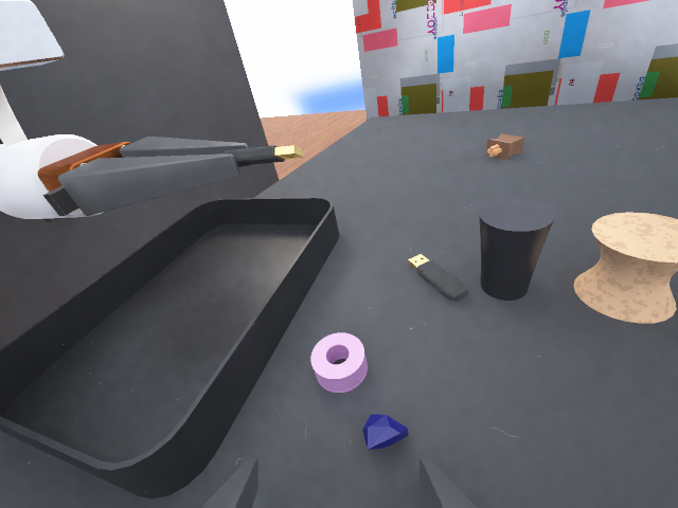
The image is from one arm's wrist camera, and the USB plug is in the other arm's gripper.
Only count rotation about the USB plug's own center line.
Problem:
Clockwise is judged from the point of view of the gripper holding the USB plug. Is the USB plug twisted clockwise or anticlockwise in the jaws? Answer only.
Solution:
Anticlockwise
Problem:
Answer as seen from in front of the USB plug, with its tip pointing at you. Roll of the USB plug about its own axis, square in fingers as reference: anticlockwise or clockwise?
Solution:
Clockwise
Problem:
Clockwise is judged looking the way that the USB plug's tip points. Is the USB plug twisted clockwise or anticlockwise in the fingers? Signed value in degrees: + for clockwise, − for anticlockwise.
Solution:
-30
